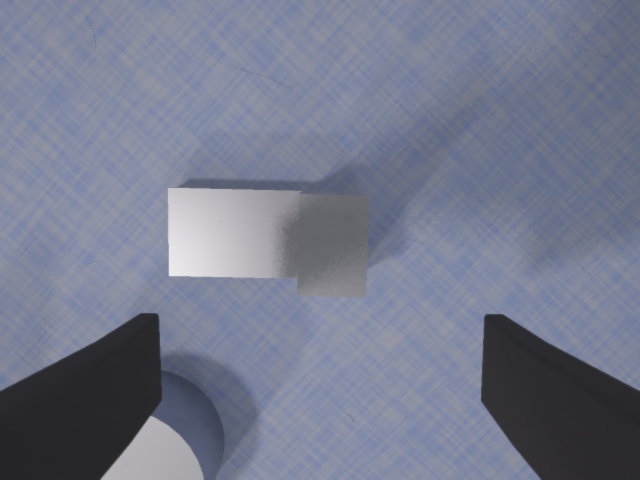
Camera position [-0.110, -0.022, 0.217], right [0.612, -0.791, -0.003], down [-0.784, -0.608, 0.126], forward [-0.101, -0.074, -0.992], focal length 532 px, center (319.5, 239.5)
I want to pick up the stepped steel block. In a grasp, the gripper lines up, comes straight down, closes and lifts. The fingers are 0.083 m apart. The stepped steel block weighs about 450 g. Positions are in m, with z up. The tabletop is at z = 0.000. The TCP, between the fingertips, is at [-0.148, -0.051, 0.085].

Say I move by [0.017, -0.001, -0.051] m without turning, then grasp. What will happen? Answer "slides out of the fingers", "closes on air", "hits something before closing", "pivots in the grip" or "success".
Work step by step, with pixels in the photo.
Open fingertips: [234, 273] and [472, 274]
Their height above the table: 0.035 m
Way in: clear.
The fingers overlap it by 0.008 m from their tips.
Width at the pads: 0.023 m
Once gripped, the pads press on it head-on.
Weight: about 450 g
Center of mass: [291, 235], 0.018 m horizontally from the middle of where it's gripped
The pads can hold that.
Answer: success
